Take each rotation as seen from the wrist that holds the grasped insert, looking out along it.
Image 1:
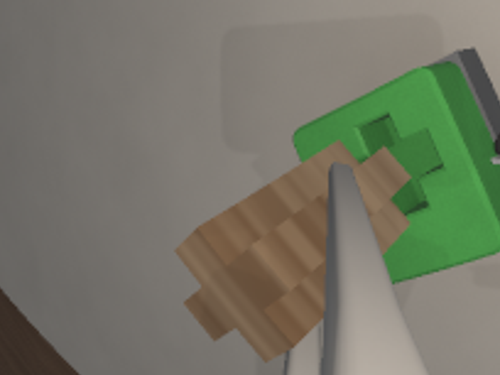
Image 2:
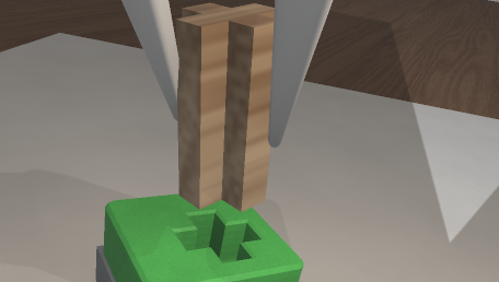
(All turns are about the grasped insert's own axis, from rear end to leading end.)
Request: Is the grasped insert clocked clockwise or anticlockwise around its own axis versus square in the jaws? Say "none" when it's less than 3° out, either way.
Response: clockwise
